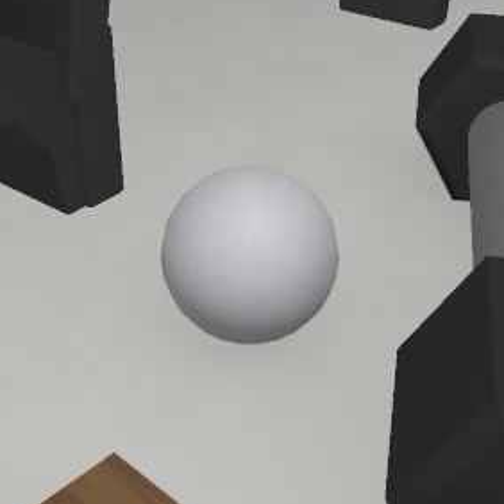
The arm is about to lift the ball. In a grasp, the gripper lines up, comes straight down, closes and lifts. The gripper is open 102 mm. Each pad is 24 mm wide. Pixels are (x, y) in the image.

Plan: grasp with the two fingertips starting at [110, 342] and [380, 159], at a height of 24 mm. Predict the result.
It's held firmly, and lifts cleanly.
